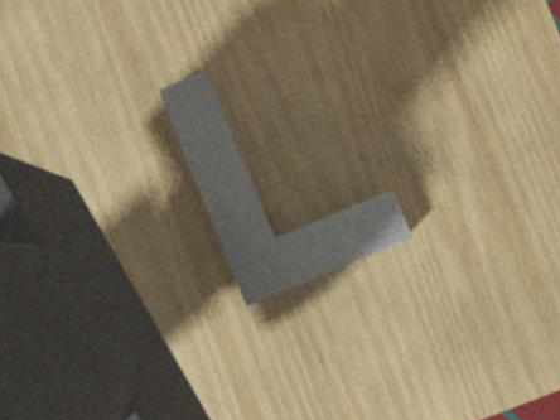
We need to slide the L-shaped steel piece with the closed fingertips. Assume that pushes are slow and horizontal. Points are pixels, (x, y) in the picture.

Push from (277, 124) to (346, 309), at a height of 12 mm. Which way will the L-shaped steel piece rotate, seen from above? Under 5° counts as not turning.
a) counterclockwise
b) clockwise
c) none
b

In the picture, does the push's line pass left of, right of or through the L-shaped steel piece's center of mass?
Right of it

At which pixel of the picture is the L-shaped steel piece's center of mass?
(267, 206)
